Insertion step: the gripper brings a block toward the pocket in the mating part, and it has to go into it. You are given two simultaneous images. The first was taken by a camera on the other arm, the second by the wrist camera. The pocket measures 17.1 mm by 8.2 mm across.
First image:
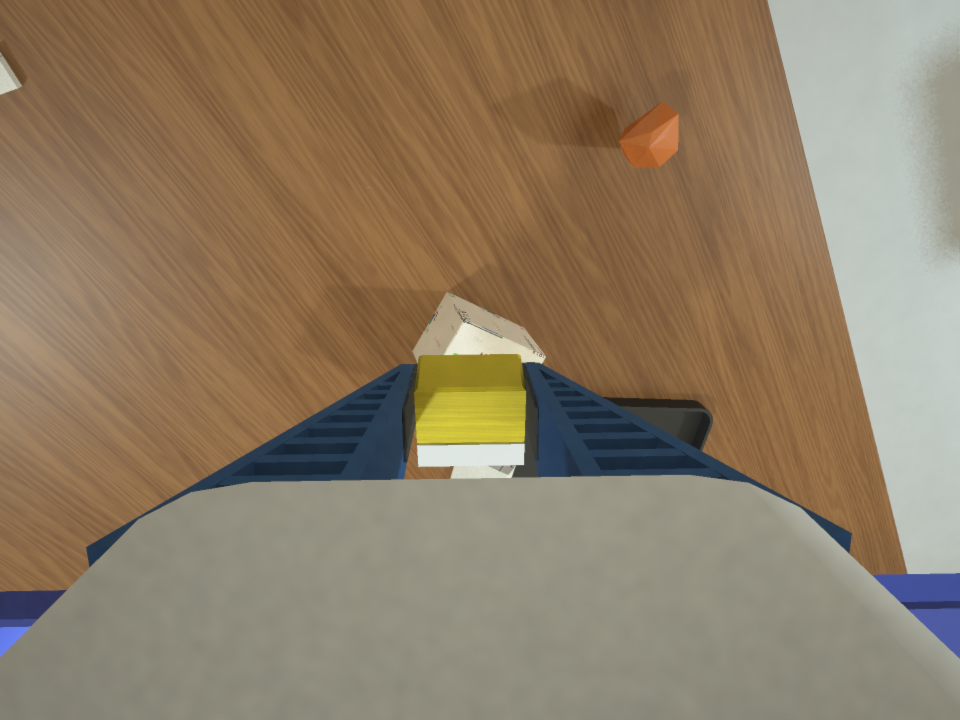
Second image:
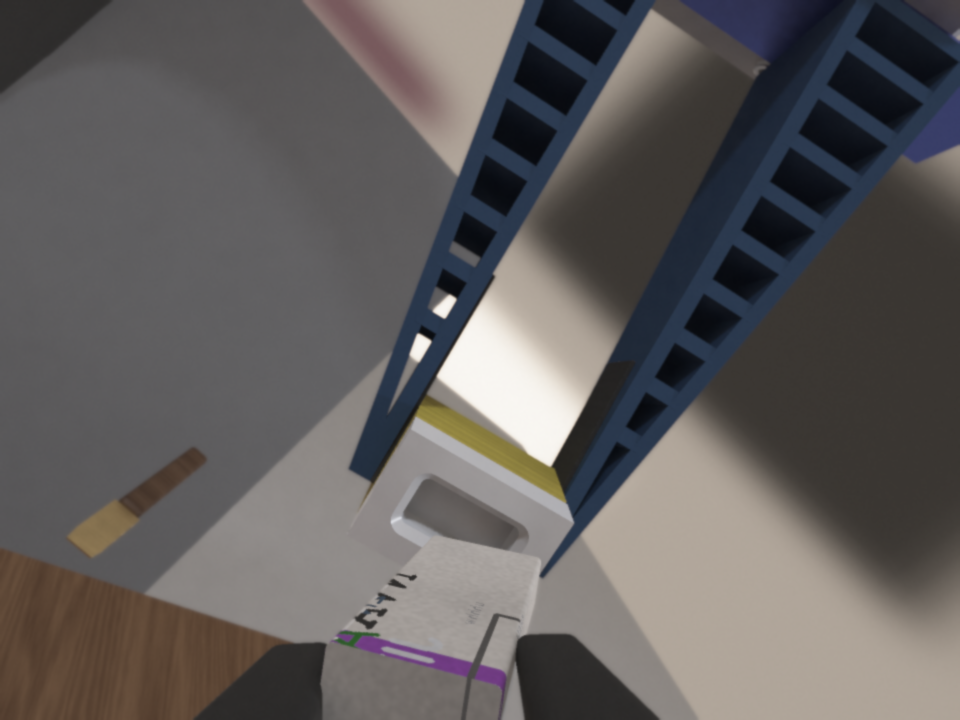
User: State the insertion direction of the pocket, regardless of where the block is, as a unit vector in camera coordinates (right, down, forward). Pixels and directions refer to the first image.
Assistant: [-0.01, -0.88, -0.48]
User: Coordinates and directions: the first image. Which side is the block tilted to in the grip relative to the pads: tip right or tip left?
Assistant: Right
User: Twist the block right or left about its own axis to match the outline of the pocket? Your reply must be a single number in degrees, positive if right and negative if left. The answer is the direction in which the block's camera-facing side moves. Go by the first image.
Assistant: +23.6
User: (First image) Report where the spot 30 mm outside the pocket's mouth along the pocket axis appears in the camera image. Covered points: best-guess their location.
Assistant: [472, 526]
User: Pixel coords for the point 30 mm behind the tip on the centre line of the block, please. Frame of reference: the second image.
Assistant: [419, 679]
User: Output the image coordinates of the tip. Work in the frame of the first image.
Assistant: [487, 458]
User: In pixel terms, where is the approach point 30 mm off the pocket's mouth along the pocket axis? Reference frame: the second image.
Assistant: [452, 665]
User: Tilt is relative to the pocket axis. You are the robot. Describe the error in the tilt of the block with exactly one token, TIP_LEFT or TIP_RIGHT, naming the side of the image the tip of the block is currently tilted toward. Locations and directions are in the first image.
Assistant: TIP_RIGHT
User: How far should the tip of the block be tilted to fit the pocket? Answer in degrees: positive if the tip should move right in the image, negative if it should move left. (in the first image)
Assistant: -15.4°
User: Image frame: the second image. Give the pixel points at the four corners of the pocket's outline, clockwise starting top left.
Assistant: [424, 479], [523, 535], [494, 578], [397, 523]
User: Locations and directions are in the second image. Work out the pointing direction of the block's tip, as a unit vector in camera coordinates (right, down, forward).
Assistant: [0.20, 0.01, 0.98]
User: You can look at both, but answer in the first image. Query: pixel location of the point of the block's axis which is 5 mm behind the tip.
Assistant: [482, 472]
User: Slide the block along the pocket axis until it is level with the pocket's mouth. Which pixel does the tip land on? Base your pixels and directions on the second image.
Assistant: [481, 550]
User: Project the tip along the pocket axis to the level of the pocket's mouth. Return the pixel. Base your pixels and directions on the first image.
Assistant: [487, 441]
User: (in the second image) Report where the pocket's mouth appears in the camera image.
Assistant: [460, 529]
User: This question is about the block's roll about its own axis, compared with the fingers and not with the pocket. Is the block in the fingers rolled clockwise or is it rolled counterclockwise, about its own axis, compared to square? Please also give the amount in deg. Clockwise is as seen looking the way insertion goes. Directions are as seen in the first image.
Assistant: Clockwise, 9.6°
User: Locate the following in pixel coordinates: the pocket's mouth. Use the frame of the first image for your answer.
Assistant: [470, 444]
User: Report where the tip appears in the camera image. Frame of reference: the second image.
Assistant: [482, 570]
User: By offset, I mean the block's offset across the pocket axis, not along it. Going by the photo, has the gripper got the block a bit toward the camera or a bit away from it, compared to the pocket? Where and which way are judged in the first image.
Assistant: A bit away from the camera, 1.4 mm.
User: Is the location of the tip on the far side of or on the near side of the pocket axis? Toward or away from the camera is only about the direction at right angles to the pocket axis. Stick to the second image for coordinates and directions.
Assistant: Far side
